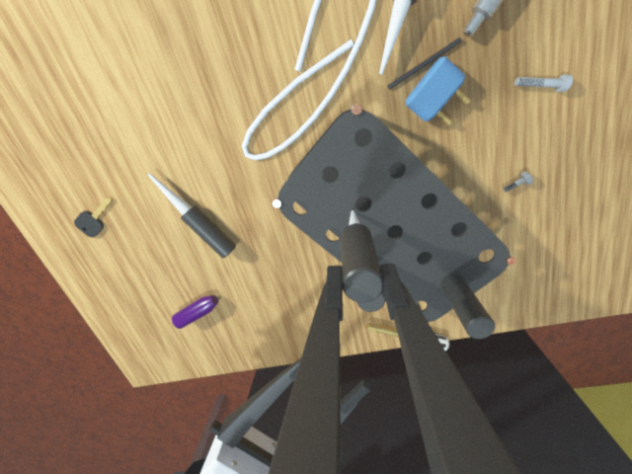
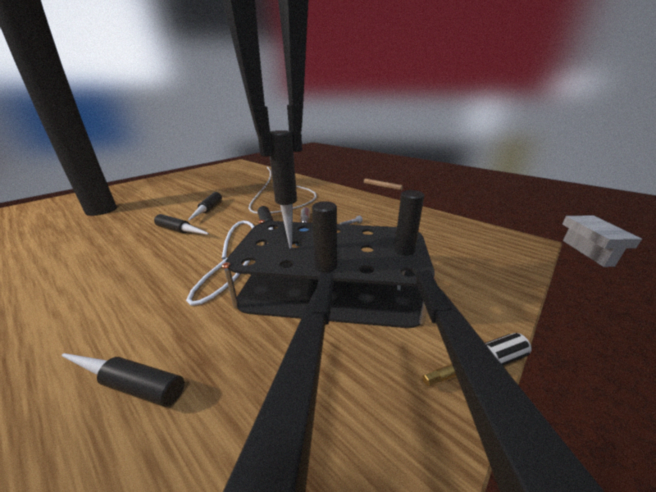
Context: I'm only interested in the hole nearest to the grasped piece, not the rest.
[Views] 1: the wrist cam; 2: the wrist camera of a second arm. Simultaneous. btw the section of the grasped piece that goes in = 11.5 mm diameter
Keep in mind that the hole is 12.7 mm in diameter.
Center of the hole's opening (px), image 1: (363, 204)
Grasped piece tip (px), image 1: (352, 211)
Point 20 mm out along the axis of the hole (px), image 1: (366, 213)
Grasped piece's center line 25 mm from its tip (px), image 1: (354, 224)
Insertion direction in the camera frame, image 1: [0.07, -0.41, 0.91]
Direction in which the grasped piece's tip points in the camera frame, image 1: [0.07, -0.41, 0.91]
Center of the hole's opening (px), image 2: (296, 244)
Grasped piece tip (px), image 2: (290, 247)
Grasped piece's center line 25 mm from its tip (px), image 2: (288, 223)
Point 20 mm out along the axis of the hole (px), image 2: (294, 226)
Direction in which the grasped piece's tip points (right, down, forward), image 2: [0.01, 0.86, 0.50]
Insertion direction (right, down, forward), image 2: [0.01, 0.86, 0.50]
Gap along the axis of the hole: 1.7 mm
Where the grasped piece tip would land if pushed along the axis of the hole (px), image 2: (290, 249)
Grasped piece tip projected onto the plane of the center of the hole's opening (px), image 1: (352, 211)
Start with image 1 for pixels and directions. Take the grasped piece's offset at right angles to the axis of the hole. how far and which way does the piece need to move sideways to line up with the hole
9.5 mm right
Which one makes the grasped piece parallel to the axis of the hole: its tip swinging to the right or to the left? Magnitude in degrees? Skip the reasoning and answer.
0°
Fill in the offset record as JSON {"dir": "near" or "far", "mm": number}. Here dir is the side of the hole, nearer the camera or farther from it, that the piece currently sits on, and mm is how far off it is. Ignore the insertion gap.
{"dir": "far", "mm": 3.5}
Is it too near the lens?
No
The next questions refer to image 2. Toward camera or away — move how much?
8.5 mm away from the camera.
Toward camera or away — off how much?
8.5 mm toward the camera.
